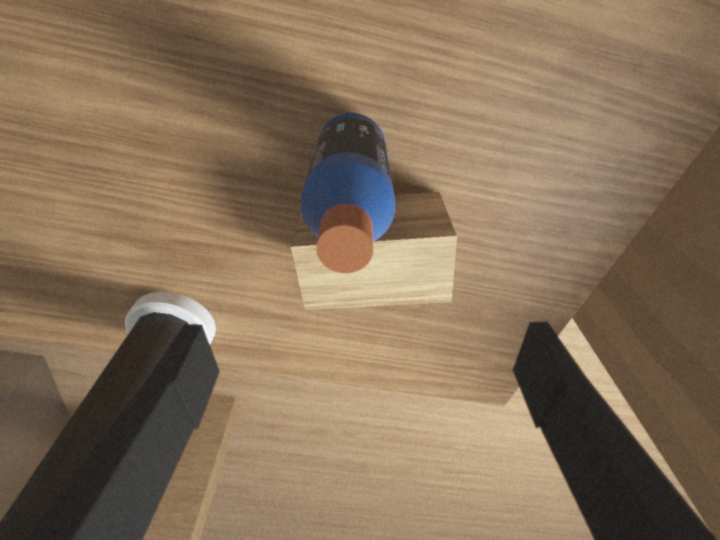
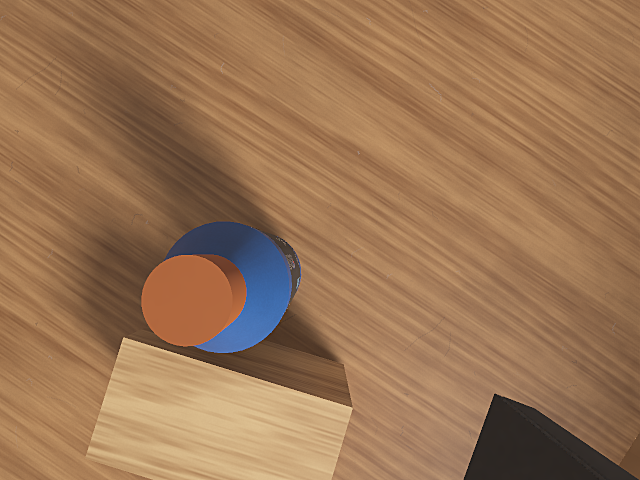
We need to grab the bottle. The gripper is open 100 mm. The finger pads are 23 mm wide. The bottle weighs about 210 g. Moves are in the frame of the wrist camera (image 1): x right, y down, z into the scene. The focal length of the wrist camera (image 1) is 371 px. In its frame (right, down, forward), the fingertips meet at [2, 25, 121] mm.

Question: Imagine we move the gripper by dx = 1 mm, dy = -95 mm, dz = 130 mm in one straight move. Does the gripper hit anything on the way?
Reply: No

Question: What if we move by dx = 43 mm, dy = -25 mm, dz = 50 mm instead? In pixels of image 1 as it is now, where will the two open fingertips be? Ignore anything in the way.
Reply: [347, 272] and [565, 270]
